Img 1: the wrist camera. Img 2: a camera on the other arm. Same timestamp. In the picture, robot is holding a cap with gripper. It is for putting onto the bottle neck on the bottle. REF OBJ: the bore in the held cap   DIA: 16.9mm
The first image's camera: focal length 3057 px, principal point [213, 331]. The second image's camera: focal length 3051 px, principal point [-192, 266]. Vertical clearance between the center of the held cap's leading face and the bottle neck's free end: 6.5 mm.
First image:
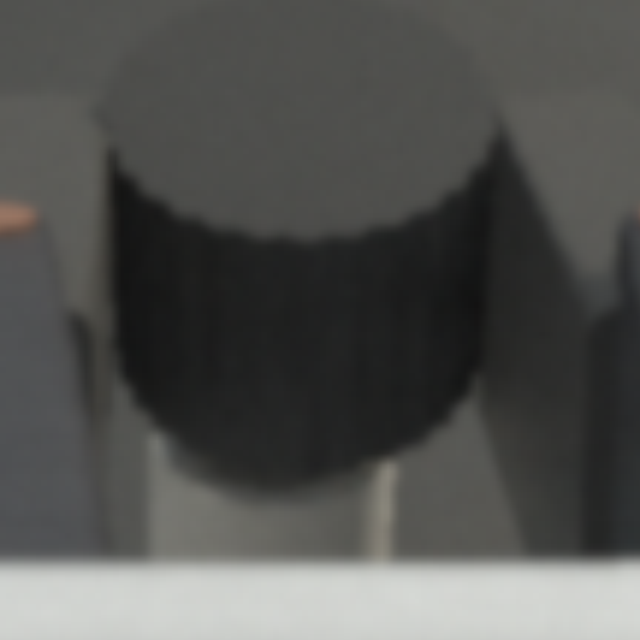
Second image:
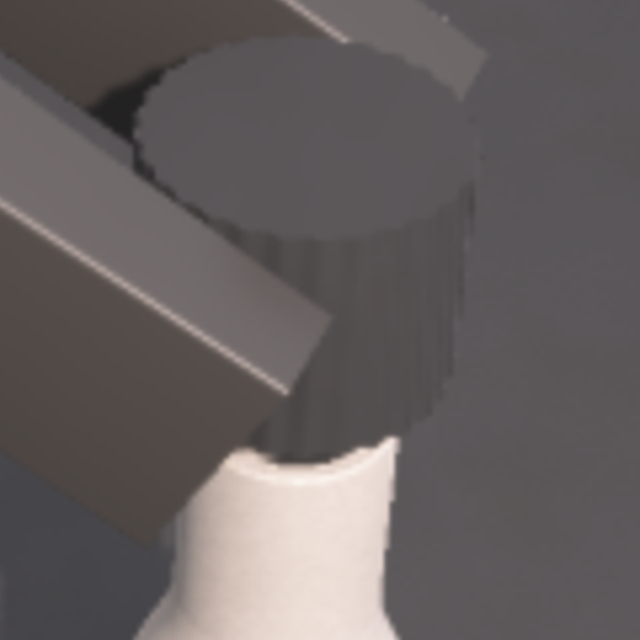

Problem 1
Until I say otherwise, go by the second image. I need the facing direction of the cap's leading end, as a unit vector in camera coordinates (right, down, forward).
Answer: [0.03, 0.78, 0.63]
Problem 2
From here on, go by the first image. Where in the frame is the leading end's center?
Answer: [298, 345]
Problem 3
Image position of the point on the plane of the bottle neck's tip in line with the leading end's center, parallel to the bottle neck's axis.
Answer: [295, 419]
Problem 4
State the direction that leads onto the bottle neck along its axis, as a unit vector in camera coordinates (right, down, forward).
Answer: [-0.01, 0.73, 0.69]
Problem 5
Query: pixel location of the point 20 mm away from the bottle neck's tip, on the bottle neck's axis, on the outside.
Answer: [281, 178]
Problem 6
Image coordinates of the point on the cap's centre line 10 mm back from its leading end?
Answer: [298, 223]
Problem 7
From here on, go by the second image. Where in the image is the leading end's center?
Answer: [288, 349]
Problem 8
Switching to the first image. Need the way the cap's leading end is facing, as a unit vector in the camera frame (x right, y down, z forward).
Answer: [0.02, 0.73, 0.69]
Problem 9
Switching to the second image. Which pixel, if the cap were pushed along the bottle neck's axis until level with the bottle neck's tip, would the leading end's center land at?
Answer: [283, 416]
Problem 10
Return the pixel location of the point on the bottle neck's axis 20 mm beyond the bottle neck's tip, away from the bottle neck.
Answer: [307, 189]
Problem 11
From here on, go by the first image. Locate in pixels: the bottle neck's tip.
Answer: [273, 419]
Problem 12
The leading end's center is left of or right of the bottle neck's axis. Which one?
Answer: right
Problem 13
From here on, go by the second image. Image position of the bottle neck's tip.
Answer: [290, 405]
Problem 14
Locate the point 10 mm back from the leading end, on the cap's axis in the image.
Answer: [298, 237]
